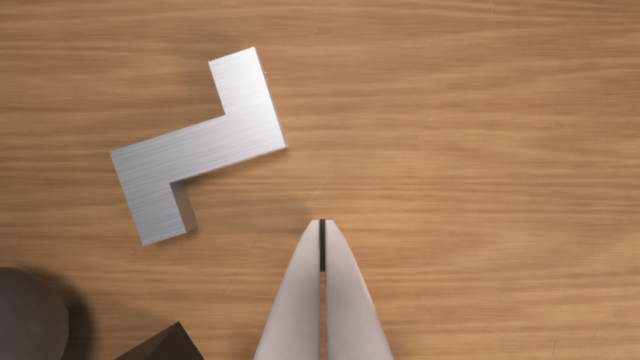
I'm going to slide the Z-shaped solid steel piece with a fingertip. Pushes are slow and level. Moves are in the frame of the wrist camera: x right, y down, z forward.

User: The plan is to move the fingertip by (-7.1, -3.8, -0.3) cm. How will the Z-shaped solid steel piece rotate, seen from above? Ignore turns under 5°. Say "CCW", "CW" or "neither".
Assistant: CW
